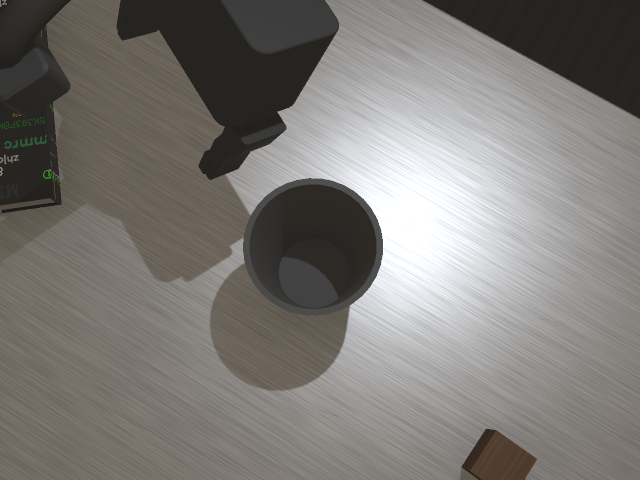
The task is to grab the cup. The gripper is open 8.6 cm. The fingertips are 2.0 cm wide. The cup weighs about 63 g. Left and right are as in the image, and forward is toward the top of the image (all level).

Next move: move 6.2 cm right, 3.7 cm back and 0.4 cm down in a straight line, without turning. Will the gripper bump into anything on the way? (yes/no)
yes
